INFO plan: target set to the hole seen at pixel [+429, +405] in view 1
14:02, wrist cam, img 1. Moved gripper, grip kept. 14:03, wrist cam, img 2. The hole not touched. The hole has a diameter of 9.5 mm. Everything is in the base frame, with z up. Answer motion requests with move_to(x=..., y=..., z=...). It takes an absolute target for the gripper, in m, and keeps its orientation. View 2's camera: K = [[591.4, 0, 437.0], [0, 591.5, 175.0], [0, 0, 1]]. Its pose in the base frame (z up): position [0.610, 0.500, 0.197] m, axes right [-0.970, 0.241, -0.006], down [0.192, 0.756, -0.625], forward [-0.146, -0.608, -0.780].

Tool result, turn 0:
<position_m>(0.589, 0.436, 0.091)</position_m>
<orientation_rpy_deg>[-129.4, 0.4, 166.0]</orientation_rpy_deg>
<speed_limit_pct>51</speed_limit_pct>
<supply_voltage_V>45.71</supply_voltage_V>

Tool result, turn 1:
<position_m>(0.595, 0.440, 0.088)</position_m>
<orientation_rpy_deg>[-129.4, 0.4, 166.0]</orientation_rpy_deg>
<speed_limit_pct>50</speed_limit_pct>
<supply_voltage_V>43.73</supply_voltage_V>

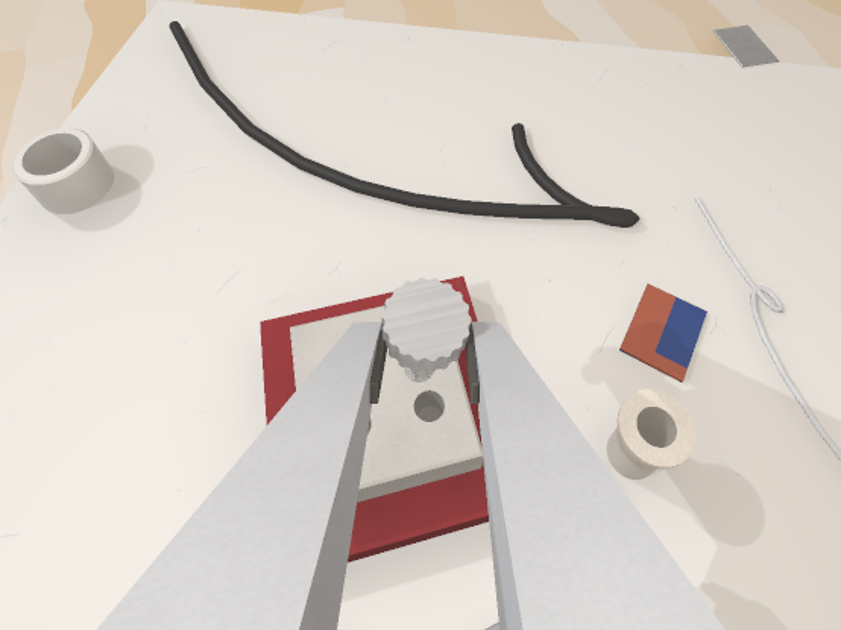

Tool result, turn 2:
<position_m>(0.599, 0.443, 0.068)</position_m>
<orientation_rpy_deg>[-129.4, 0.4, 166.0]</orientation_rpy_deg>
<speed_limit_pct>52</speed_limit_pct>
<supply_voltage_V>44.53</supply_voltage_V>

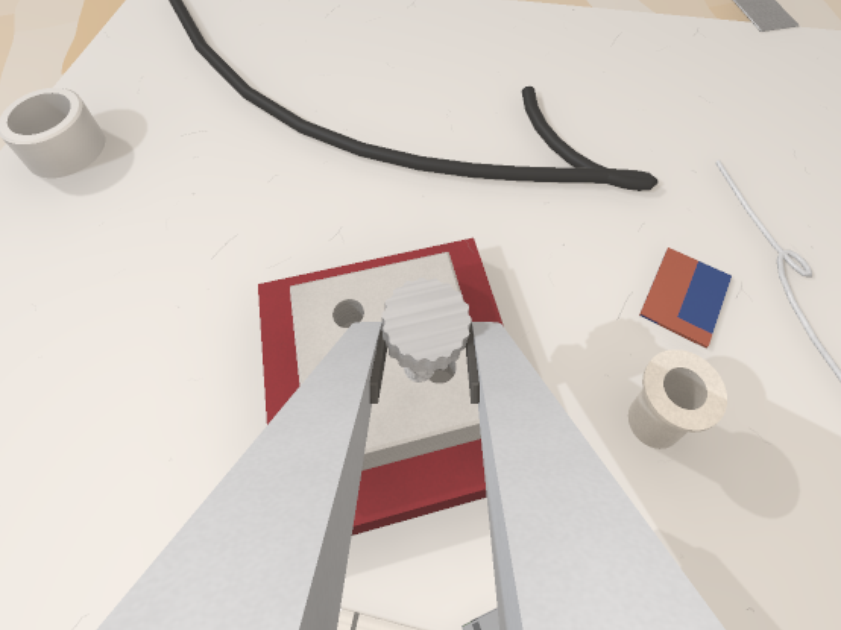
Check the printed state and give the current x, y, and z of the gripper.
(0.599, 0.443, 0.068)
